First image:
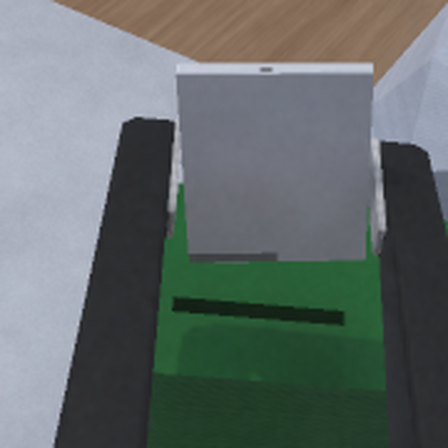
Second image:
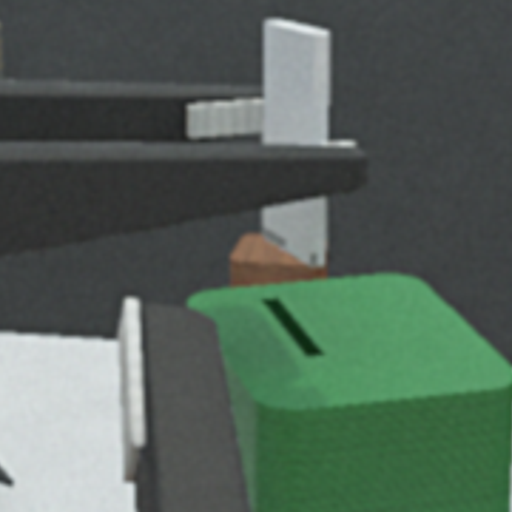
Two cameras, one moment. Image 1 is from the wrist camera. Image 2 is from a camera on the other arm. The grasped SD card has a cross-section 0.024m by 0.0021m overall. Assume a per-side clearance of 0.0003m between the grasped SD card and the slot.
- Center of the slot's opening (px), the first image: (259, 311)
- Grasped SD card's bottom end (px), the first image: (277, 257)
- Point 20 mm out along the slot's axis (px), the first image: (277, 213)
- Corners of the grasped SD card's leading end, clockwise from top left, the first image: (189, 253), (364, 250), (365, 261), (189, 263)
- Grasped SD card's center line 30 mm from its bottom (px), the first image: (275, 80)
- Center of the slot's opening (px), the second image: (291, 326)
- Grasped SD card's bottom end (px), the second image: (292, 251)
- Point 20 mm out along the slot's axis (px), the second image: (292, 194)
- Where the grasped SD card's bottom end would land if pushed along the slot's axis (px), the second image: (291, 328)
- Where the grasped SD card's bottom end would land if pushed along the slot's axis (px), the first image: (266, 313)

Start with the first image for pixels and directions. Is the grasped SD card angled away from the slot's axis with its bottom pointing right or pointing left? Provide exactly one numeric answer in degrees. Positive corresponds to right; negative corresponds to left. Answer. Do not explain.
8

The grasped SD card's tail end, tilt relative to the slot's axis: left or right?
Left

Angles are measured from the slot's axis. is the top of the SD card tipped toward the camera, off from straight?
no

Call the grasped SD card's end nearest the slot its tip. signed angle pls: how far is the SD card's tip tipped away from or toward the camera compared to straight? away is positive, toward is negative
-2°

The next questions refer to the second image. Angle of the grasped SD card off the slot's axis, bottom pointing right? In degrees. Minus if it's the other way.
-1
